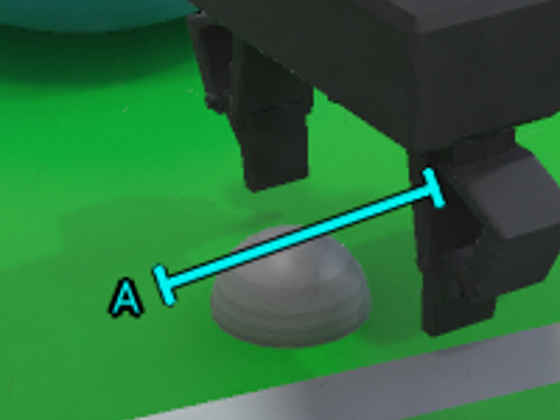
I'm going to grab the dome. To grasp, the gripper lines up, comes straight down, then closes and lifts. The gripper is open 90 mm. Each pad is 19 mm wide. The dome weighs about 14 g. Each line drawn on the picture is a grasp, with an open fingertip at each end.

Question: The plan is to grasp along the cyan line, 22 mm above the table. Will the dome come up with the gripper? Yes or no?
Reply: No
